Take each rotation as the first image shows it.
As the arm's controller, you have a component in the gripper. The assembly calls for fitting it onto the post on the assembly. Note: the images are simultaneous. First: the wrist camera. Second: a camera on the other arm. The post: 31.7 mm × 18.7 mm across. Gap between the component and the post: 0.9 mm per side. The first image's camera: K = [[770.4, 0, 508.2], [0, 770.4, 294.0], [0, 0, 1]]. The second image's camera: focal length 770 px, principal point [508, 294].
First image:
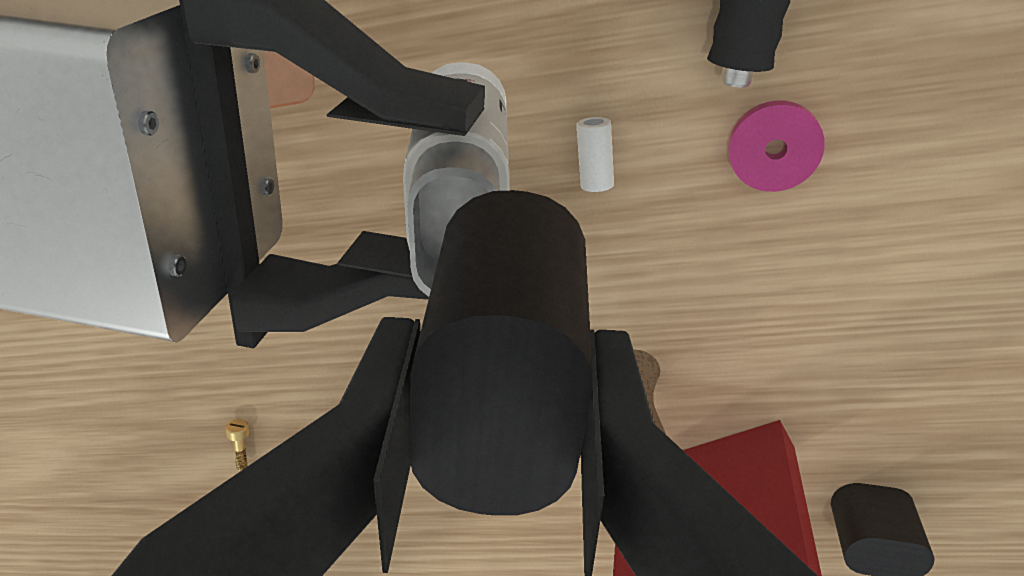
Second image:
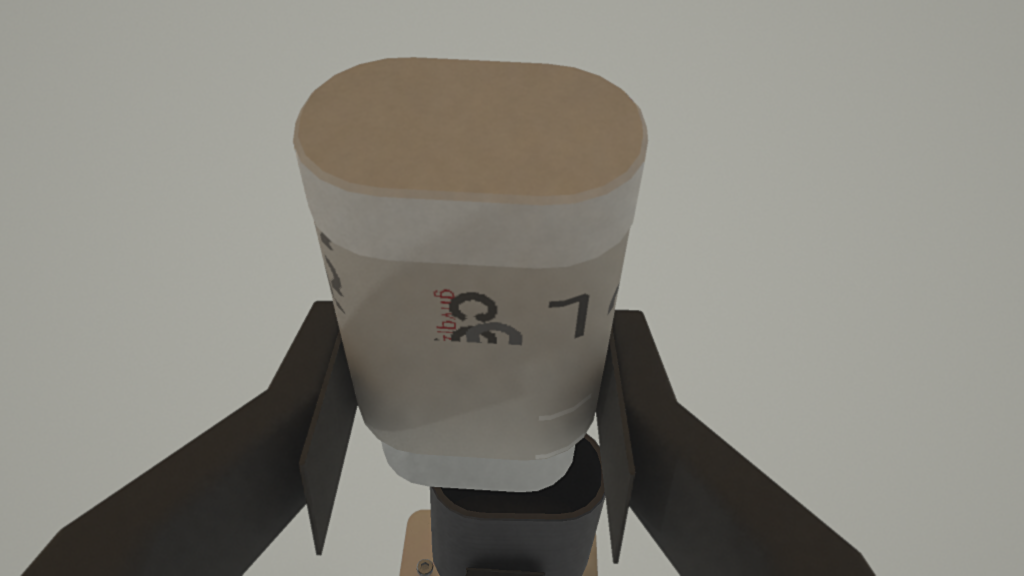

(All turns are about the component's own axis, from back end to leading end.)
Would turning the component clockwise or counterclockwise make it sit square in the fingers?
Counterclockwise
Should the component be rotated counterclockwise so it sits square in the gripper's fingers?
Yes
